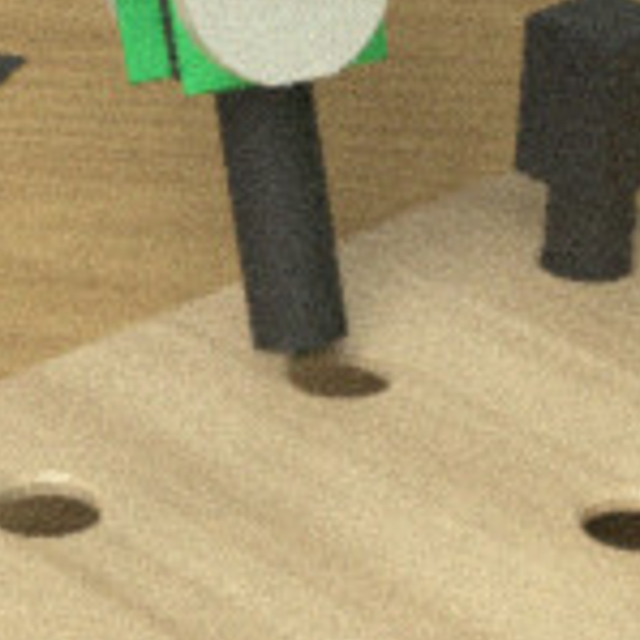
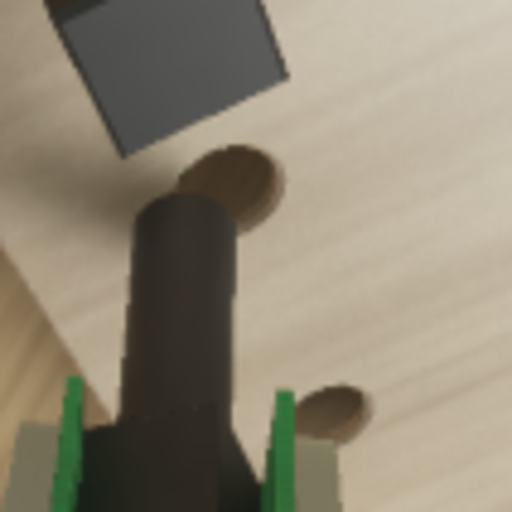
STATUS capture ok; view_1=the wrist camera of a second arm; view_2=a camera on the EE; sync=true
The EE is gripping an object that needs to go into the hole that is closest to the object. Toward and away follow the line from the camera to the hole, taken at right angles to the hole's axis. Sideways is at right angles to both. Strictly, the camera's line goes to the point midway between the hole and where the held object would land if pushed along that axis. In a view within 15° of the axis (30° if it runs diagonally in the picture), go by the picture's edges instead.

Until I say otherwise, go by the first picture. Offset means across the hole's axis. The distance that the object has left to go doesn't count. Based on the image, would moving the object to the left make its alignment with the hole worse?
Yes
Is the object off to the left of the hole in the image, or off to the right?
It's off to the left.
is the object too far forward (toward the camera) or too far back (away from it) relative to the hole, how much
too far back, 3 mm
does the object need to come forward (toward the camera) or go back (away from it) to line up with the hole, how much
forward, 3 mm
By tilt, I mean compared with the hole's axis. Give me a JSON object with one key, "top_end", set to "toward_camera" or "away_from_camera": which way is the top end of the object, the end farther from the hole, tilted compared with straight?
{"top_end": "away_from_camera"}
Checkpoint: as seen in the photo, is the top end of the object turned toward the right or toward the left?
left
